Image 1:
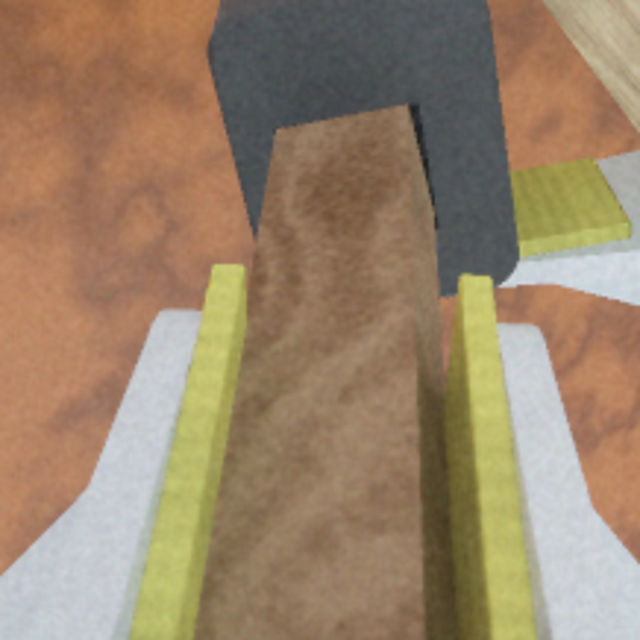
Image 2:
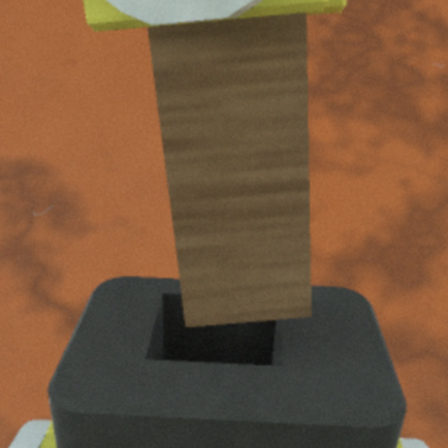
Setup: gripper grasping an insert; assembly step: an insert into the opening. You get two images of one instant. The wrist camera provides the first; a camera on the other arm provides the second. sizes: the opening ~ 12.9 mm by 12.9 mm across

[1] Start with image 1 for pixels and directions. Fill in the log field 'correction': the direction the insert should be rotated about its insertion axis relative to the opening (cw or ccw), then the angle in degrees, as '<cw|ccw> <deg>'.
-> cw 3.2
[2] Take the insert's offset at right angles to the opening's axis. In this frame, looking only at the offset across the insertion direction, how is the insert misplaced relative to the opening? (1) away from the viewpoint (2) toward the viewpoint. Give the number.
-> 2
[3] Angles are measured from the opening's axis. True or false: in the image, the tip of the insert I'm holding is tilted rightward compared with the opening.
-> True
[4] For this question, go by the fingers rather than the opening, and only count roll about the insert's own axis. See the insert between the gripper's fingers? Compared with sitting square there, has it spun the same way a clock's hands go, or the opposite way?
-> It has spun the opposite way to a clock's hands, by 15.6°.
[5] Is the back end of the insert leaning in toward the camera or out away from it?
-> away
